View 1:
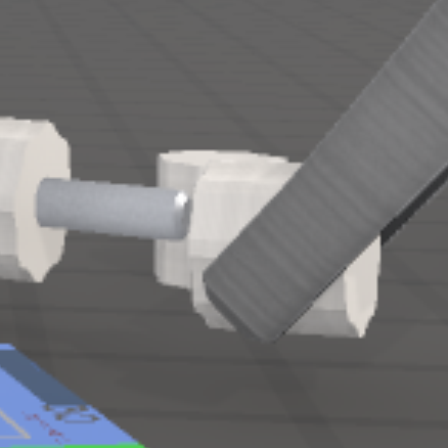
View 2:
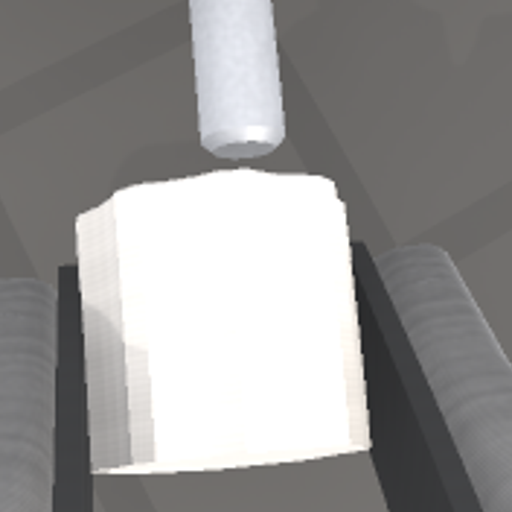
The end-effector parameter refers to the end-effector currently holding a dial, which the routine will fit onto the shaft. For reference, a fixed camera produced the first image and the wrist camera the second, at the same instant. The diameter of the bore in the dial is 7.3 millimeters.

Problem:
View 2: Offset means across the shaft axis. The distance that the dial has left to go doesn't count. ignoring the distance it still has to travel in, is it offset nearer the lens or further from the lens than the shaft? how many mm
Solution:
further from the lens, 2.5 mm
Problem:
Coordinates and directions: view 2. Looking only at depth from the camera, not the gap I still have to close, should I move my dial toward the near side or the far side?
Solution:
Toward the near side.
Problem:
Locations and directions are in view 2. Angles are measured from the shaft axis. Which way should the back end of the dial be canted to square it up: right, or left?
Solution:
It should be canted left.
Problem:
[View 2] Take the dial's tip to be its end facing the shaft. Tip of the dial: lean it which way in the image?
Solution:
Right
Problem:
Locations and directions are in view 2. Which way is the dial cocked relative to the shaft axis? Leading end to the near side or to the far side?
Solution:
far side
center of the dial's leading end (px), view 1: (210, 243)
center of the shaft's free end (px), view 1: (187, 216)
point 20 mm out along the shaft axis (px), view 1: (330, 230)
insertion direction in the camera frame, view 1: [-0.90, -0.03, 0.44]
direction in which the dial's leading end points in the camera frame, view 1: [-0.91, 0.02, 0.42]
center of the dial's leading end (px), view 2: (211, 210)
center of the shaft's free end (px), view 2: (243, 150)
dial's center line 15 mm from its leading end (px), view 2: (227, 391)
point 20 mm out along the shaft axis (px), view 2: (260, 398)
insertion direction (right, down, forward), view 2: [-0.02, -0.96, 0.29]
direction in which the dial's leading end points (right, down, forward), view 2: [-0.04, -0.94, 0.34]
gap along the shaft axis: 4.2 mm
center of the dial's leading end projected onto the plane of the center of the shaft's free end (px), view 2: (207, 161)
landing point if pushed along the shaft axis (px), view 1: (180, 240)
